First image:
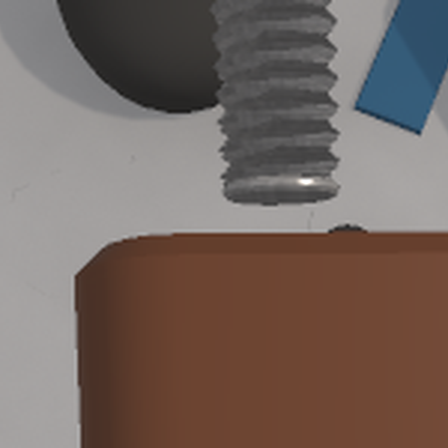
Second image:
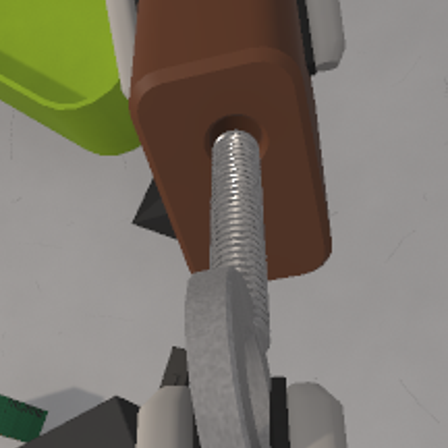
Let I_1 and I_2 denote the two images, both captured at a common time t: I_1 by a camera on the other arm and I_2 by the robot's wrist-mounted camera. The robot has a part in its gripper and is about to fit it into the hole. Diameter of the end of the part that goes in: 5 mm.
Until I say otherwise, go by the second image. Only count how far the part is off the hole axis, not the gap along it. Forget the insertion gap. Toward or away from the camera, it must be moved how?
Away from the camera
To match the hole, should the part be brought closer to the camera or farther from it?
Farther
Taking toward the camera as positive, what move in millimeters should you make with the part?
-1 mm
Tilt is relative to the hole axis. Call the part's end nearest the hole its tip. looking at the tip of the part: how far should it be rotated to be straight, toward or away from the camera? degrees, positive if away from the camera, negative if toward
-8.3°
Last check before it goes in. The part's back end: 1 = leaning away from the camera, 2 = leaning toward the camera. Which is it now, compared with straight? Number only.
2
